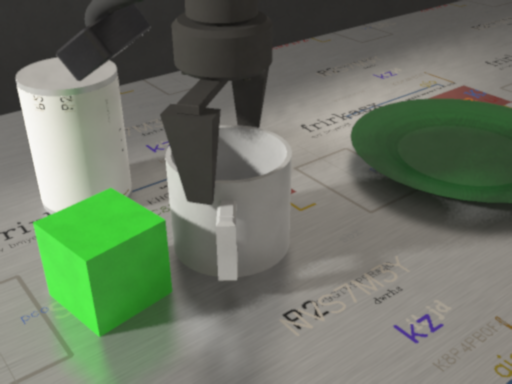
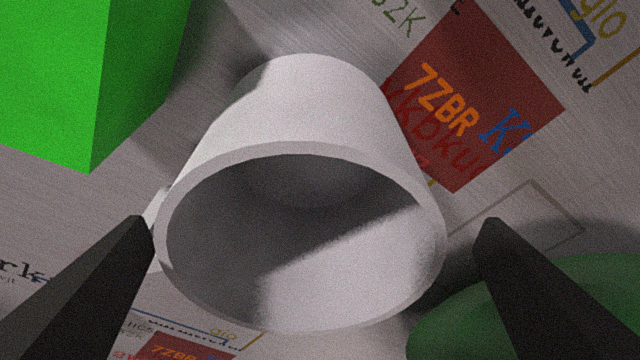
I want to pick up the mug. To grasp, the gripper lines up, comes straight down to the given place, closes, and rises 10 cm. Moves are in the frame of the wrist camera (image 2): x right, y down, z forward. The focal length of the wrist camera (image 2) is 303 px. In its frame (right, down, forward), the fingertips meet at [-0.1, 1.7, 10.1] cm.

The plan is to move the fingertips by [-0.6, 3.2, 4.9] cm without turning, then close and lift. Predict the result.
A finger catches its edge, and pushes it aside.
